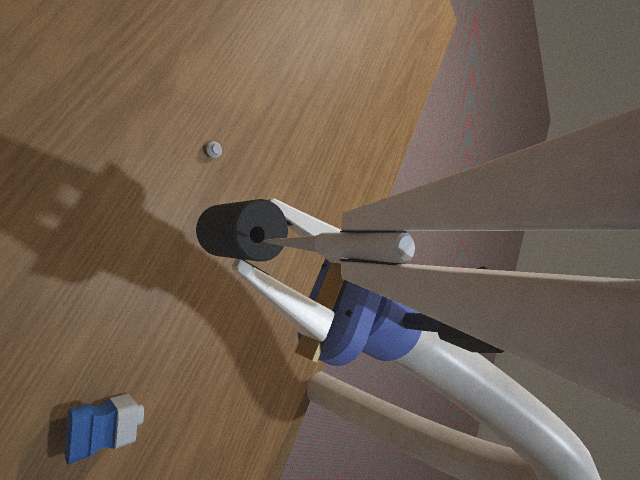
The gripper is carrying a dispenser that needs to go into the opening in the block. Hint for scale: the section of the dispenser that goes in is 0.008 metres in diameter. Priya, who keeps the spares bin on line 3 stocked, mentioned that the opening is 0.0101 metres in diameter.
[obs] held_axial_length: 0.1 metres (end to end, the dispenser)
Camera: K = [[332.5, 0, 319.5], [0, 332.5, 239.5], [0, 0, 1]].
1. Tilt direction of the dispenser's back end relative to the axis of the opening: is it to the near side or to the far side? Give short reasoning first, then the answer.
Tip at (265, 240)
50 mm back along its center line: (316, 243)
If it were straight, that would be at (324, 243)
The difference has a component of 7.7 px to the near side
At about 1.67 px/mm, that's 7.7 / 1.67 = 4.6 mm
Its back end leans asin(4.6 / 50) = 5° that way, so its tip points to the far side
Answer: Near side
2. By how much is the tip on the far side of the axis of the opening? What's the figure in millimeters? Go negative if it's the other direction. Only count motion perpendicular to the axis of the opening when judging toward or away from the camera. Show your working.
Tip at (265, 240), opening at (257, 234)
Gap along the axis ≈ 10.1 mm
Pushed straight in, it lands at (255, 240)
Its miss has a component of 1.4 px to the near side
Scale that way ≈ 1.48 px/mm
Offset = 1.4 / 1.48 = 0.9 mm
Answer: -0.9
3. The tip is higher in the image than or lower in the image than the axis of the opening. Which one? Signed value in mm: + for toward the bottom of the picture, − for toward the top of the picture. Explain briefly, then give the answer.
Tip at (265, 240), opening at (257, 234)
Gap along the axis ≈ 10.1 mm
Pushed straight in, it lands at (255, 240)
Its miss has a component of 5.9 px toward the bottom of the picture
Scale that way ≈ 1.7 px/mm
Offset = 5.9 / 1.7 = 3.5 mm
Answer: 3.5
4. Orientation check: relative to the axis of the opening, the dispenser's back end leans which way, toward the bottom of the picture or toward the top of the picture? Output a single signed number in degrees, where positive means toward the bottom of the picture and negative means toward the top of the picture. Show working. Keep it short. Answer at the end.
Tip at (265, 240)
50 mm back along its center line: (316, 243)
If it were straight, that would be at (324, 243)
The difference has a component of 0.4 px toward the bottom of the picture
At about 2.23 px/mm, that's 0.4 / 2.23 = 0.2 mm
Its back end leans asin(0.2 / 50) = 0° that way
Answer: 0
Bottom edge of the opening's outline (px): (257, 243)
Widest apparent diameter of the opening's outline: 17 px
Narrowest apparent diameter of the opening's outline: 15 px
